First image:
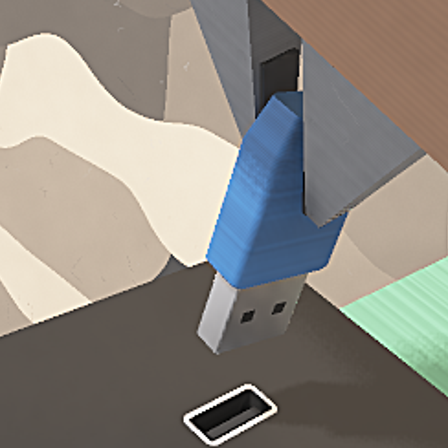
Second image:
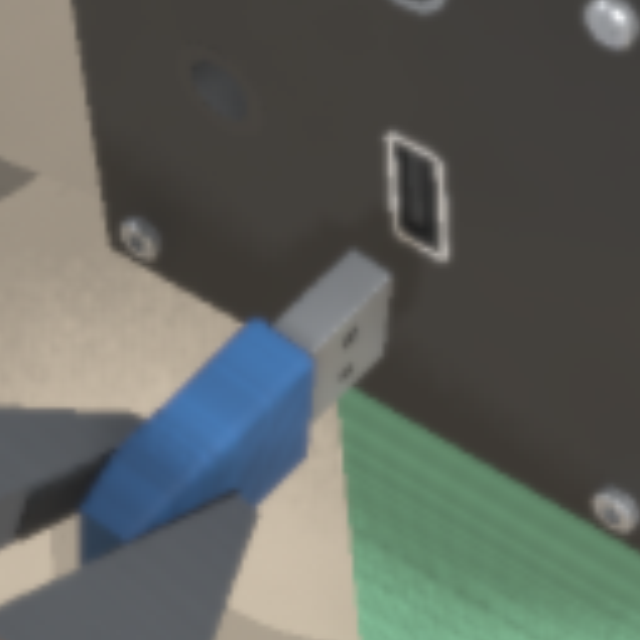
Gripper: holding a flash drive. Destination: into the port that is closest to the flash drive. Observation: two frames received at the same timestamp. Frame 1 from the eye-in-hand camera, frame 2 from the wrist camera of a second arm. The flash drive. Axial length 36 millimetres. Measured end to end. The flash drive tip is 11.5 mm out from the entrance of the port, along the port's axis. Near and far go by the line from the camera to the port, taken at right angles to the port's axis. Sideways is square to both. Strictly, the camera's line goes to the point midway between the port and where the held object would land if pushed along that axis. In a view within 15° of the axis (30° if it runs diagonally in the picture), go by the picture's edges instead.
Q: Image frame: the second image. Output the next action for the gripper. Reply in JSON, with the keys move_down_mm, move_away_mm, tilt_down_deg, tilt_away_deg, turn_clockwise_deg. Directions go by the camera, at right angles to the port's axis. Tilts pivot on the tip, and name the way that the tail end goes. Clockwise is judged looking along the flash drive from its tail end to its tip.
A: {"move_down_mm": -3.5, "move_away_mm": 1.0, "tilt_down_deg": 0, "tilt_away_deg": 0, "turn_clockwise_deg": -8}
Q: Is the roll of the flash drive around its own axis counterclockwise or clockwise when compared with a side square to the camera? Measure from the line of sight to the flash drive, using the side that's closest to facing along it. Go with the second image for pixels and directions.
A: Counterclockwise
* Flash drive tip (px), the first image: (241, 334)
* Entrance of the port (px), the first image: (231, 414)
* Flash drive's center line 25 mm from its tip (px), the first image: (297, 178)
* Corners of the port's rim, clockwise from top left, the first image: (187, 419), (249, 387), (273, 408), (211, 442)
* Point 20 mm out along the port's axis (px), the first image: (273, 303)
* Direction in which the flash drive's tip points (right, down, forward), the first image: [-0.31, 0.77, 0.55]
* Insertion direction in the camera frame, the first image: [-0.31, 0.77, 0.55]
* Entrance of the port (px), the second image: (417, 197)
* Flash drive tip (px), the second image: (368, 300)
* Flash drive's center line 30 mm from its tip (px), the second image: (145, 521)
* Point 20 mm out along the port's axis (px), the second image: (275, 335)
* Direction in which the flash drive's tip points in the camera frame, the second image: [0.63, -0.60, 0.50]
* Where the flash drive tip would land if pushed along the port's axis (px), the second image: (449, 221)
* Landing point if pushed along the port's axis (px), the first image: (219, 395)
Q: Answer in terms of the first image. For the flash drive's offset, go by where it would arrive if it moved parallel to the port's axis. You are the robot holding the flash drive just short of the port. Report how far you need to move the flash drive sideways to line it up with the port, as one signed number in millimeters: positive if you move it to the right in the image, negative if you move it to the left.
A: +2 mm
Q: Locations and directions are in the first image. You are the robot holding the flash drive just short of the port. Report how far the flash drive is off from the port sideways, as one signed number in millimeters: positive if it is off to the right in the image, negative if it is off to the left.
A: -2 mm
